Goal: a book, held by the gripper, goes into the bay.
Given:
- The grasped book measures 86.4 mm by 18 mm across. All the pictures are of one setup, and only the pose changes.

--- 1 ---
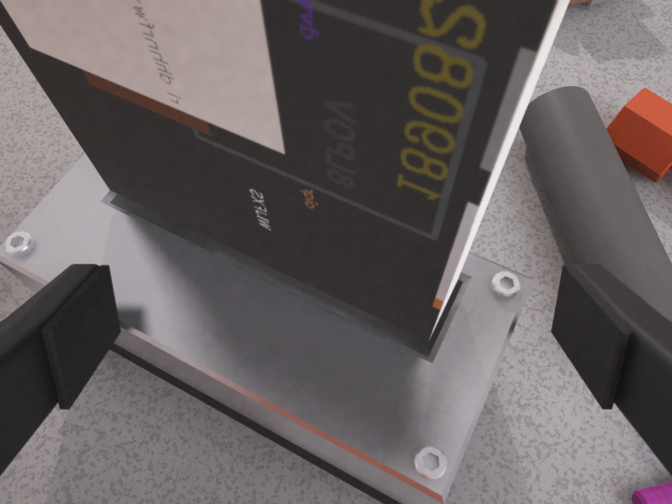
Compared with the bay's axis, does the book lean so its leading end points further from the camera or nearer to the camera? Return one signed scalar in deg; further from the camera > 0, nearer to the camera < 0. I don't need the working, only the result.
0

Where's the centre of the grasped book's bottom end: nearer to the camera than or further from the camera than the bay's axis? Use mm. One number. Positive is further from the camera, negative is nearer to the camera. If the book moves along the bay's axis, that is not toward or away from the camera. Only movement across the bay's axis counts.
0

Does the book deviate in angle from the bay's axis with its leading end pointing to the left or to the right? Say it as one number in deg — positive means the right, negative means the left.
0

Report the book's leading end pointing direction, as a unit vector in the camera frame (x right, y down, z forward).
[0.02, 0.47, 0.88]

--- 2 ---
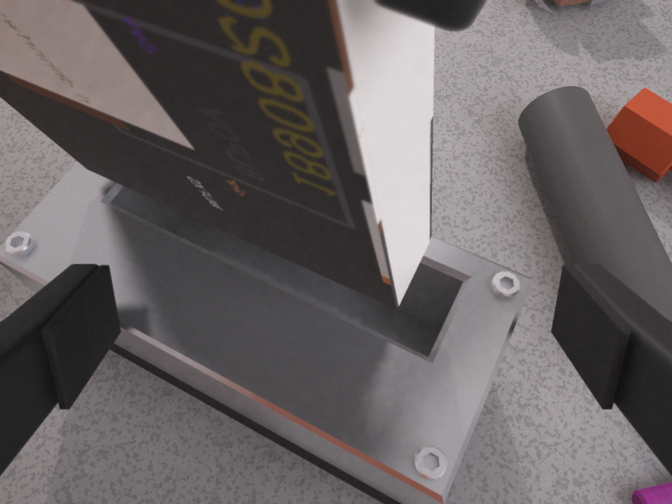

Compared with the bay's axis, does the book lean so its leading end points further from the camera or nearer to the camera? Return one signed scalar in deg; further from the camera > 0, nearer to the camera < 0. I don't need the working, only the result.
6

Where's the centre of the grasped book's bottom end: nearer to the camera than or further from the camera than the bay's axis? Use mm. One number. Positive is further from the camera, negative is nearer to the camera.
7

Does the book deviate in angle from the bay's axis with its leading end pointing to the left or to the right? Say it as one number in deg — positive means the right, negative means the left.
10

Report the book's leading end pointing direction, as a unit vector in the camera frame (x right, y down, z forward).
[0.15, 0.33, 0.93]

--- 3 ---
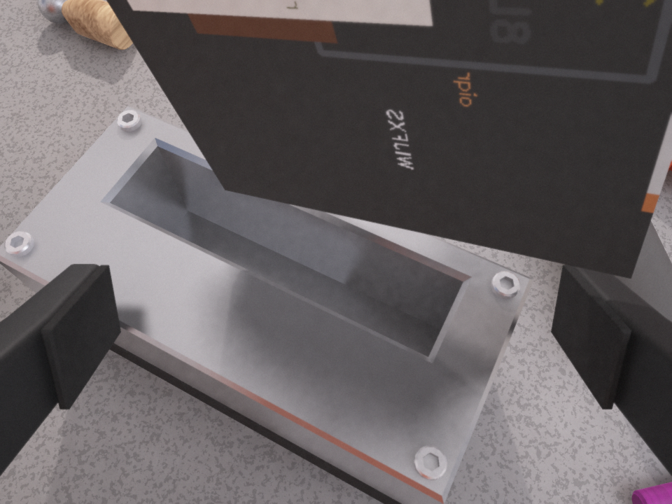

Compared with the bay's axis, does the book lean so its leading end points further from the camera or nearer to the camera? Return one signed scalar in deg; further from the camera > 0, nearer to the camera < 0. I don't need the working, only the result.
-7

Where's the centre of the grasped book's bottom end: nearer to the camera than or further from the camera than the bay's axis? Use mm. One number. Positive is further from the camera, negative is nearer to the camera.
-3

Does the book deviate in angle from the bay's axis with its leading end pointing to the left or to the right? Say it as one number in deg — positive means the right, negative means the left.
13

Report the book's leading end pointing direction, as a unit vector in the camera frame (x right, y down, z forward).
[0.24, 0.55, 0.80]

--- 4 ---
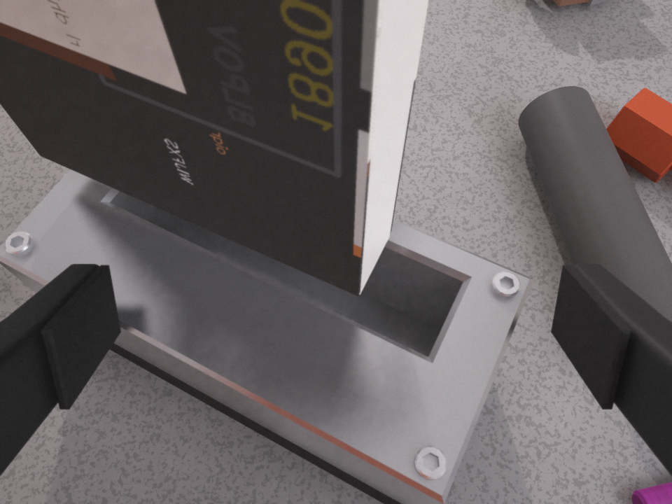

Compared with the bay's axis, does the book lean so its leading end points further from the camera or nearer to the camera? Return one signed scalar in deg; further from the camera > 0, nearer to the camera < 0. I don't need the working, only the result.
1

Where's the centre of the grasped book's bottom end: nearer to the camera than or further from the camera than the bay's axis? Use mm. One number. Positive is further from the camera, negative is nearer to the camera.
12

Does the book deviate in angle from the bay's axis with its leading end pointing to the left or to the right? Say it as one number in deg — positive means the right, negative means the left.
-1

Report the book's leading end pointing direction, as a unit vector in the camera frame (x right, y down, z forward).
[0.01, 0.46, 0.89]

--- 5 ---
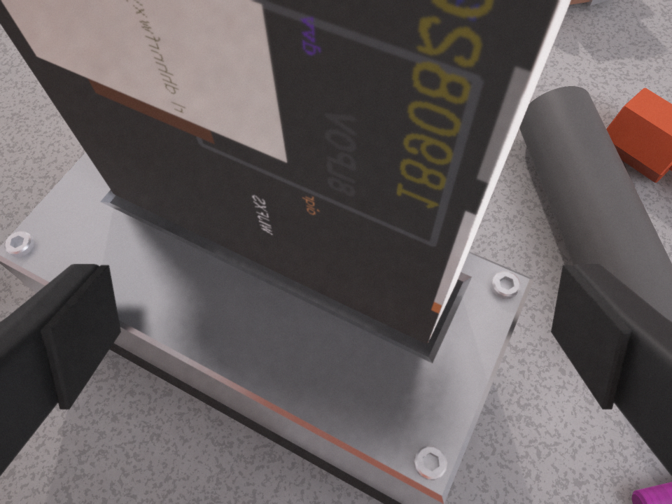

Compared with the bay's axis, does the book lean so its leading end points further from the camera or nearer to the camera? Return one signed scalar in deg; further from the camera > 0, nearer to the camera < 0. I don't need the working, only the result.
0

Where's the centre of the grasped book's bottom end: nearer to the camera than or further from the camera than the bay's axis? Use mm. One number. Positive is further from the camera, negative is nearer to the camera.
0

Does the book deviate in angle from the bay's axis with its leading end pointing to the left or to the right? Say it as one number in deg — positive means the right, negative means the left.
0

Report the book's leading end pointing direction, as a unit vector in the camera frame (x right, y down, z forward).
[0.02, 0.47, 0.88]

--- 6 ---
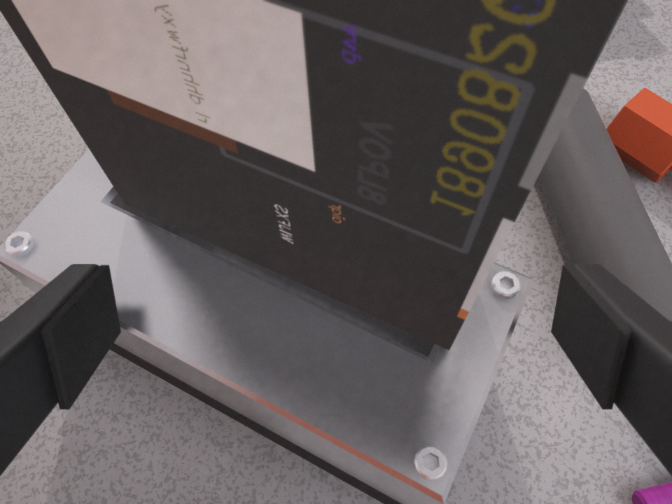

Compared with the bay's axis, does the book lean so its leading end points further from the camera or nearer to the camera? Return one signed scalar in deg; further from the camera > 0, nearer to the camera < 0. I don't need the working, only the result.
0

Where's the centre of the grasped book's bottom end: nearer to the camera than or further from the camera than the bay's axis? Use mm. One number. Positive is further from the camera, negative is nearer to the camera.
-3

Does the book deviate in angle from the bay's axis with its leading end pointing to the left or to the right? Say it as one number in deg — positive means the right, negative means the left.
0

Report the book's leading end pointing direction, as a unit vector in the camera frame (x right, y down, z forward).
[0.02, 0.47, 0.88]
